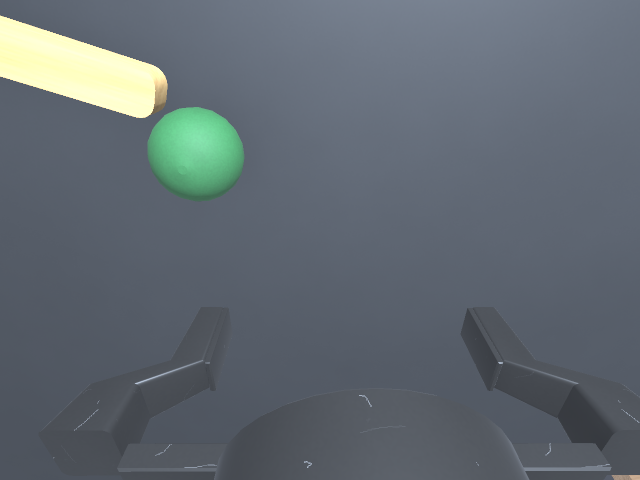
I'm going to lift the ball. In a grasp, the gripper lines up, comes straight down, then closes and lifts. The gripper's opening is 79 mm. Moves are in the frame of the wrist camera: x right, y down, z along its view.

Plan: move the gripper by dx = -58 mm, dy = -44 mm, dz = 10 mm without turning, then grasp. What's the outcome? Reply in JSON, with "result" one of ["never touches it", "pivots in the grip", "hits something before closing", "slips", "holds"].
{"result": "slips"}

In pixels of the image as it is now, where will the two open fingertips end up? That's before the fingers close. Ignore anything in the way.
(80, 195) and (295, 195)

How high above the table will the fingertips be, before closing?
31 mm
